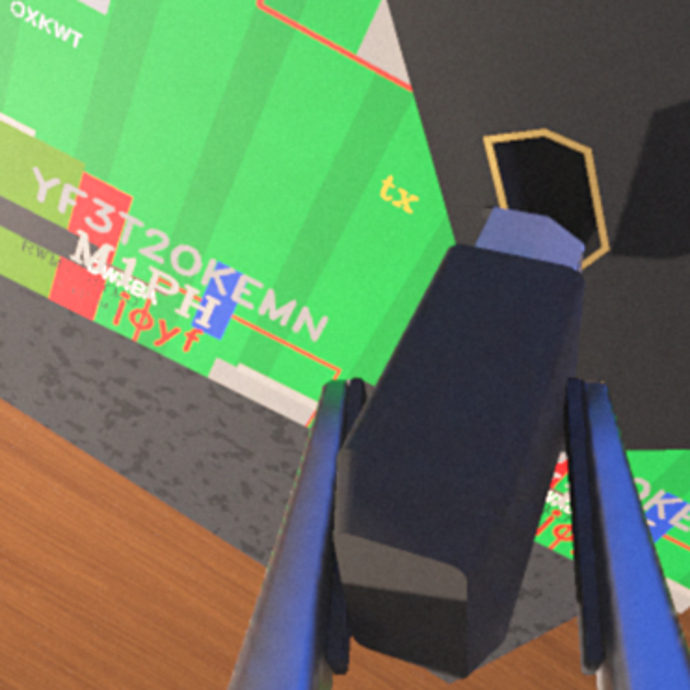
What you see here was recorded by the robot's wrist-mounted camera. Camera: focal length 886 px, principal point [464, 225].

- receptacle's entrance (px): [550, 206]
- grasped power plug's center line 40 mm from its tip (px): [433, 538]
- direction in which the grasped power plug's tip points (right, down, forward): [0.32, -0.60, 0.73]
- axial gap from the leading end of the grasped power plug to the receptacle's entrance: 12 mm
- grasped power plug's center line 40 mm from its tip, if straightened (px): [484, 523]
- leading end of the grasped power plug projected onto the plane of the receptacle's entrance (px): [546, 229]
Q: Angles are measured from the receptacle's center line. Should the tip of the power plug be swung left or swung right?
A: It should be swung left.
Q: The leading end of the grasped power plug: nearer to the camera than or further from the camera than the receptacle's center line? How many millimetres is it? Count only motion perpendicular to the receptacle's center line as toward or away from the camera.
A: further, 4 mm
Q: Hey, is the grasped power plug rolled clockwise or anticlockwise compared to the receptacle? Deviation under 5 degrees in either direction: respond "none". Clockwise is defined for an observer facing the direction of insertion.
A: clockwise
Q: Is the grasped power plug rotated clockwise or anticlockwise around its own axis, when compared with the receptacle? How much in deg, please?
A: clockwise, 14.5 degrees
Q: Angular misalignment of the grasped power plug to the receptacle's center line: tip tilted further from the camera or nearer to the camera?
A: nearer
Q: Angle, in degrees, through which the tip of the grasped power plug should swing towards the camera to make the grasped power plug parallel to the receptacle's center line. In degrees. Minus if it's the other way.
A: -6.9
